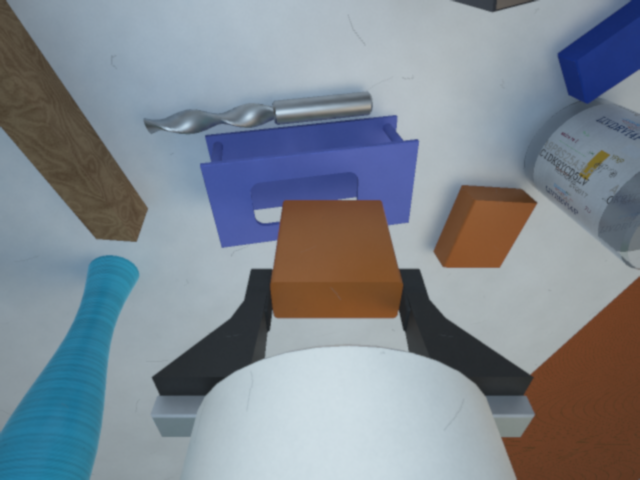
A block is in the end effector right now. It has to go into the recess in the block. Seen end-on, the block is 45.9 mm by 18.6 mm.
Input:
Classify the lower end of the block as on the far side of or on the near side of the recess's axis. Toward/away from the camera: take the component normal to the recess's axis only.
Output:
far side

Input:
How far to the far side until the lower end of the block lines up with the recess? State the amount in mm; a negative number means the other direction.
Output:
-3.3

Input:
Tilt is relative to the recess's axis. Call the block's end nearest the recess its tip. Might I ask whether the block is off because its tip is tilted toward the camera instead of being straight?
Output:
No

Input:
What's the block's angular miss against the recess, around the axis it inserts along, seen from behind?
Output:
3 degrees clockwise

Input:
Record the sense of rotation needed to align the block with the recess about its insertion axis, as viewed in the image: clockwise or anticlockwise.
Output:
anticlockwise

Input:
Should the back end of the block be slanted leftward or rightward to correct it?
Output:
It should be slanted rightward.

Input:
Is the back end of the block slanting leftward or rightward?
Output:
It slants leftward.

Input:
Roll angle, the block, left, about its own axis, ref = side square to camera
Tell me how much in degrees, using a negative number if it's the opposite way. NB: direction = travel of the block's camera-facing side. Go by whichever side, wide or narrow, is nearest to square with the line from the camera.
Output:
-3

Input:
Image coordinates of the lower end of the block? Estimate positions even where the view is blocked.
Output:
(332, 216)

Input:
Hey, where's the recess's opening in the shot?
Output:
(306, 199)

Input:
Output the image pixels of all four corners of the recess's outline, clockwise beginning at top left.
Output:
(248, 183), (358, 170), (357, 214), (256, 227)

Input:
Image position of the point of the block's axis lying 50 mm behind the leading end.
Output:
(335, 292)

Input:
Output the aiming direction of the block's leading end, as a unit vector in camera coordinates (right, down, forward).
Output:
[0.00, -0.60, 0.80]

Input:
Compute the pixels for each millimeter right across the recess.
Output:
2.0

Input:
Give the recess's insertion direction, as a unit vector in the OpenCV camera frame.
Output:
[-0.16, -0.61, 0.77]

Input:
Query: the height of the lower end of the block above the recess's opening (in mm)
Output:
15.2 mm

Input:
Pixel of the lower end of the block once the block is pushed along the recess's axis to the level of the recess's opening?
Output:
(326, 199)

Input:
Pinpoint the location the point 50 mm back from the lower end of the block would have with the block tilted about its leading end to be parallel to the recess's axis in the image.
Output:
(357, 293)
